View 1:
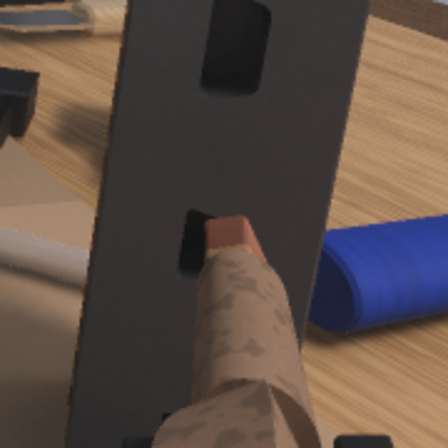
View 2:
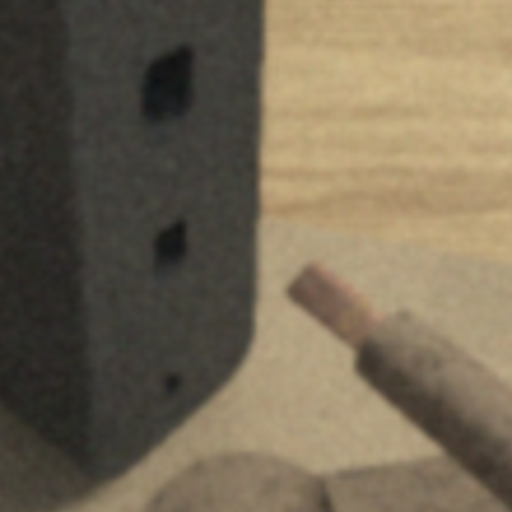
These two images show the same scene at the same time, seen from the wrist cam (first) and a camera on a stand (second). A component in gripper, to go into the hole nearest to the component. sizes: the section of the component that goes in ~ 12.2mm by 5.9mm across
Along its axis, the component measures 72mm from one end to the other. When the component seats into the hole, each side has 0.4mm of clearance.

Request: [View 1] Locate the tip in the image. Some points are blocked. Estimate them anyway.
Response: (238, 247)
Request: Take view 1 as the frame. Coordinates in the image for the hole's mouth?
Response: (201, 247)
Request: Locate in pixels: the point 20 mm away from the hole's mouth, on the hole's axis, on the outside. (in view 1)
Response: (204, 303)
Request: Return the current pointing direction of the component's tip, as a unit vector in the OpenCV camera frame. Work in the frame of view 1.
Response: [-0.03, -0.34, 0.94]
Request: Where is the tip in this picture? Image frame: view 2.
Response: (307, 281)
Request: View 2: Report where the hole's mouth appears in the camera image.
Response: (170, 250)
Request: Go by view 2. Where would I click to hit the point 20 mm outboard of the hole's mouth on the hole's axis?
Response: (273, 329)
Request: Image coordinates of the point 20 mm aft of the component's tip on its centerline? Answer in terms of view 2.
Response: (416, 369)
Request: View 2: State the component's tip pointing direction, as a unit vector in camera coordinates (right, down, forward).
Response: [-0.75, -0.62, 0.24]
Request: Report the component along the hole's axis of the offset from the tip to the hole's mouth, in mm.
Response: 23.1
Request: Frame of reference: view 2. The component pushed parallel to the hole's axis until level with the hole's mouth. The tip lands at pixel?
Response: (184, 189)
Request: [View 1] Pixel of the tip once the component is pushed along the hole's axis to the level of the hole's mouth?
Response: (231, 187)
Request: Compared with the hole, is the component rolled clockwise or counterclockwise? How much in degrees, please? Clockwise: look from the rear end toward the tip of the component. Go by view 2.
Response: 32 degrees counterclockwise
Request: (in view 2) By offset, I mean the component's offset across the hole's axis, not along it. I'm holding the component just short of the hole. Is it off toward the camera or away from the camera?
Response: It's off toward the camera.
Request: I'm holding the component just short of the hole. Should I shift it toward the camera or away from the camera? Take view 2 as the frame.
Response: I should shift it away from the camera.
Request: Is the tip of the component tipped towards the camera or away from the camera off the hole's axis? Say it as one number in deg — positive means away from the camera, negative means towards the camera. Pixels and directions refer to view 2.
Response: -5
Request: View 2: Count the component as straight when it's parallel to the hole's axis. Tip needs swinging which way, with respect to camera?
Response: Away from the camera.
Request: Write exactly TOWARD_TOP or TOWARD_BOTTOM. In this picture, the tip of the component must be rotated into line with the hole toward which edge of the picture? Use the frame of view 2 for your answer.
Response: TOWARD_BOTTOM
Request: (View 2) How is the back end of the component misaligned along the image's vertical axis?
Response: Tilted down
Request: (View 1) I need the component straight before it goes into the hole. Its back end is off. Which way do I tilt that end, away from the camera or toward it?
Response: Toward the camera.
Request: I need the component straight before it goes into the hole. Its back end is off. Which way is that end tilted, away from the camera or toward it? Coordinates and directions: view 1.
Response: Away from the camera.
